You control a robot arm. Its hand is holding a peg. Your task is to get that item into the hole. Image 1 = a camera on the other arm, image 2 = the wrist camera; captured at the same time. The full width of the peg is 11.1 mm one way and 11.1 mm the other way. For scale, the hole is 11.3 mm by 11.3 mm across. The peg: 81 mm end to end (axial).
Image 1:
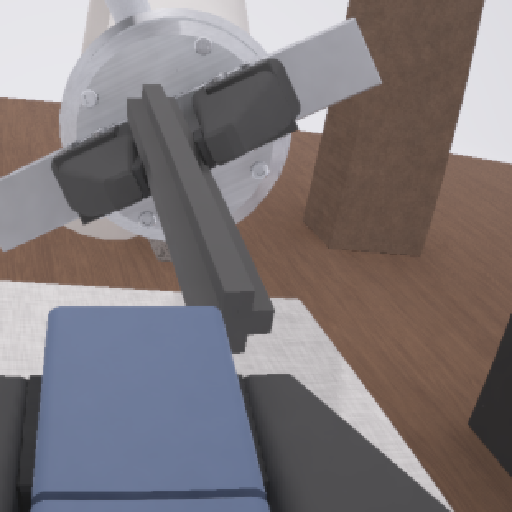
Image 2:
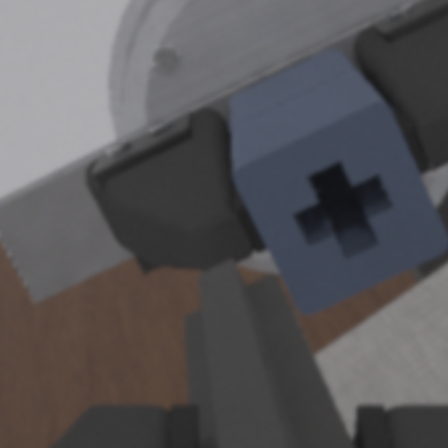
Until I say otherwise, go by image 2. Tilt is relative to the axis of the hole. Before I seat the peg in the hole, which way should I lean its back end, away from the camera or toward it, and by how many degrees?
Away from the camera, by 5.0 degrees.
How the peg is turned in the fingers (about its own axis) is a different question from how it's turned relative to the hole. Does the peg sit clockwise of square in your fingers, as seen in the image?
No
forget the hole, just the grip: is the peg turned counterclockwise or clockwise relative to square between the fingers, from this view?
counterclockwise
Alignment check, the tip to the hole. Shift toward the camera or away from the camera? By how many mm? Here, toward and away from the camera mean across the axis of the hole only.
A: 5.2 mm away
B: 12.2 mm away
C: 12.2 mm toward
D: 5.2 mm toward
D
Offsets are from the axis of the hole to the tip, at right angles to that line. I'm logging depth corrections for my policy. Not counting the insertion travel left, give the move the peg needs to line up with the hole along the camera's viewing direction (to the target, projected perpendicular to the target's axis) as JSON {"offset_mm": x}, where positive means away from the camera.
{"offset_mm": -5.2}
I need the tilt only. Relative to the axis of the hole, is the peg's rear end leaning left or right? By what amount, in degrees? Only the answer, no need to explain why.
right, 3.6 deg
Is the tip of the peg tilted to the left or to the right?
The tip is tilted to the left.
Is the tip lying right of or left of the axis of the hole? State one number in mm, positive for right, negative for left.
-14.1
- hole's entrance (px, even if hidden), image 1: [133, 375]
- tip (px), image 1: [235, 324]
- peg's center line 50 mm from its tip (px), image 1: [174, 165]
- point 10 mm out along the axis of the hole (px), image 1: [129, 329]
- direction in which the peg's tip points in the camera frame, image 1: [0.08, 0.54, -0.84]
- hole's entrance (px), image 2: [343, 210]
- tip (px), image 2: [237, 311]
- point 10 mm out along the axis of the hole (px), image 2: [352, 232]
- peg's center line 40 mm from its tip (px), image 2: [266, 426]
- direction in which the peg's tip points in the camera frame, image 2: [0.00, -0.16, 0.99]
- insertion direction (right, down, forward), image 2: [0.04, -0.26, 0.96]
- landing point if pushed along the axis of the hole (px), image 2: [236, 275]
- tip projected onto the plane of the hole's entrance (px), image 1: [251, 384]
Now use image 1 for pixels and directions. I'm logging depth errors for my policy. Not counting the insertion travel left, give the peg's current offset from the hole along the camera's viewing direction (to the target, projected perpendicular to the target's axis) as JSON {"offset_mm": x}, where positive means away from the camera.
{"offset_mm": 4.7}
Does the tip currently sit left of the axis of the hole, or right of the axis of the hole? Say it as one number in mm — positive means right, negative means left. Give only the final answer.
14.3
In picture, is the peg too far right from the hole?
Yes
